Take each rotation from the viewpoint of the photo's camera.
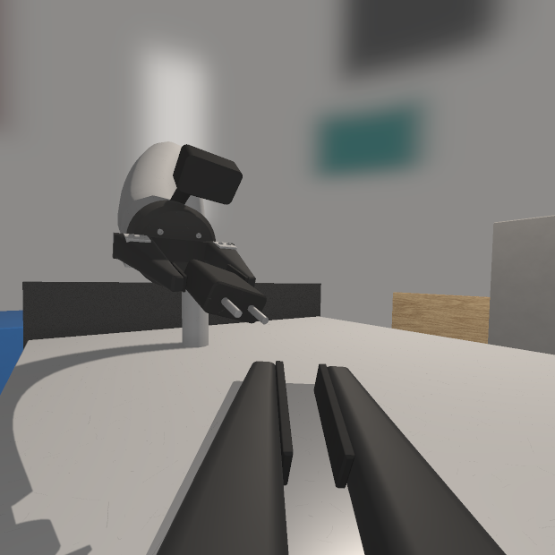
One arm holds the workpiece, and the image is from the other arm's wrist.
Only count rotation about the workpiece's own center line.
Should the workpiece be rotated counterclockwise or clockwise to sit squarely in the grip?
Counterclockwise
